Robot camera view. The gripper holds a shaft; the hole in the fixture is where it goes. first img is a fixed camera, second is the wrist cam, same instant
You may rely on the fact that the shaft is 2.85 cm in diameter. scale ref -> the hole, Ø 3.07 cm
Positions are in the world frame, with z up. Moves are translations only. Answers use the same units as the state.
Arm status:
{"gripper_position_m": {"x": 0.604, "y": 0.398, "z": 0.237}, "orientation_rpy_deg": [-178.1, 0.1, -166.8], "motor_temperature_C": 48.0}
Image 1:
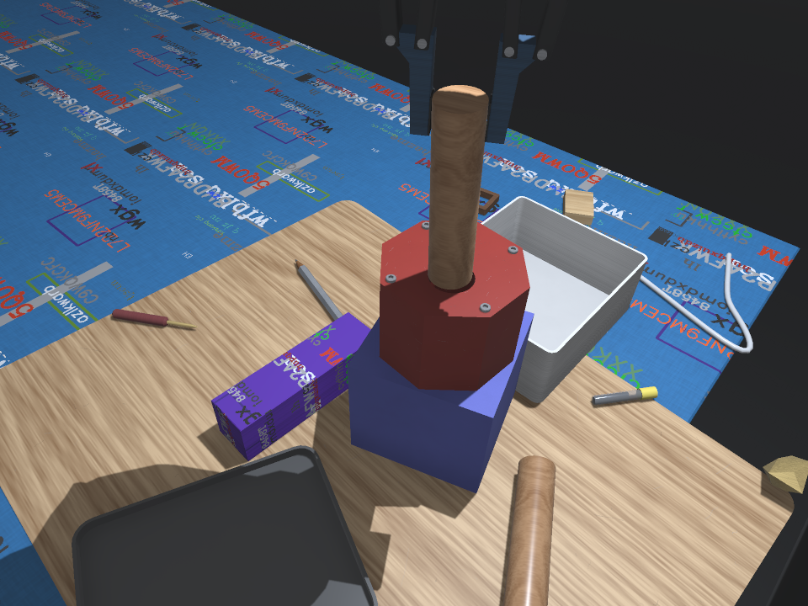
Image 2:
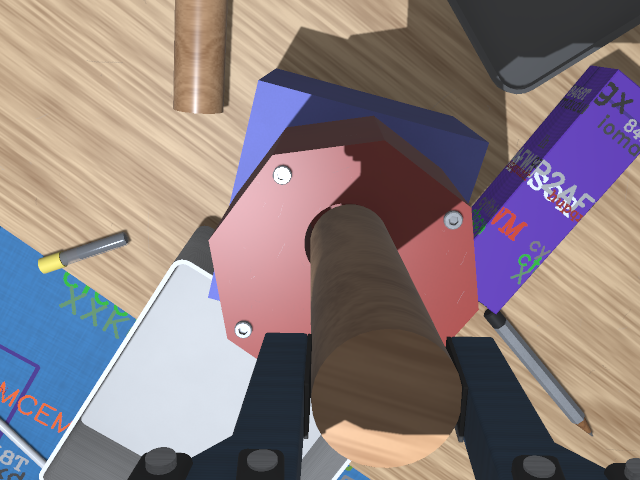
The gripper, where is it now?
{"x": 0.604, "y": 0.398, "z": 0.237}
